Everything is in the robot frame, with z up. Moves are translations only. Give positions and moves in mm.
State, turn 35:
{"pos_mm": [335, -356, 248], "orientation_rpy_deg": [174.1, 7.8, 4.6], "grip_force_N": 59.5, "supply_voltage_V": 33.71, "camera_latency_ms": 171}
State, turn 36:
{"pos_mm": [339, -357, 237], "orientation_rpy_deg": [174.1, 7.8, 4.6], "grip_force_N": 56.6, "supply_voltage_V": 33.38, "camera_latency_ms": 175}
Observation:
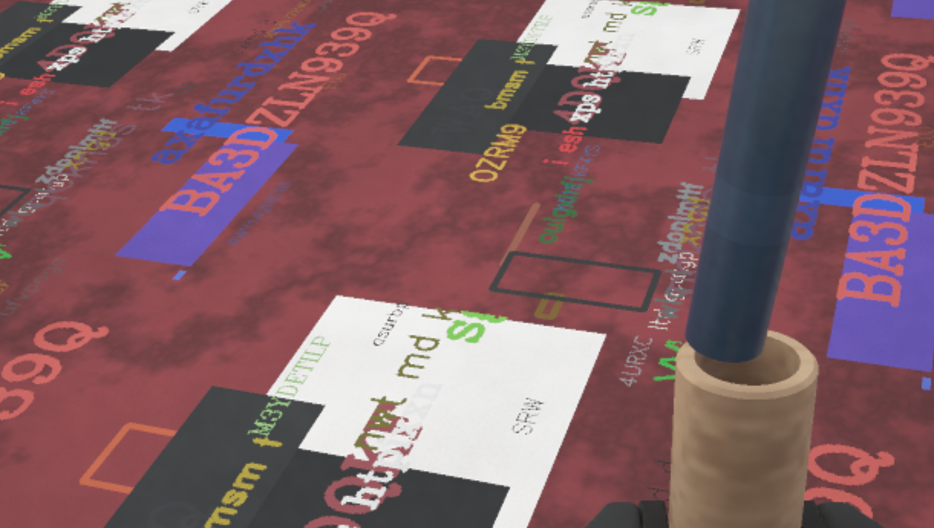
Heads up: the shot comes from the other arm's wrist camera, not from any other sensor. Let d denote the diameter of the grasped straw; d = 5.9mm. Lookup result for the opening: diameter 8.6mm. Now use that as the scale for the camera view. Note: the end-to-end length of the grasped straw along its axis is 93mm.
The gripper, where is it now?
[339, -357, 237]
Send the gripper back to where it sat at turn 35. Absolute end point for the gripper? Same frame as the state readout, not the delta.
[335, -356, 248]
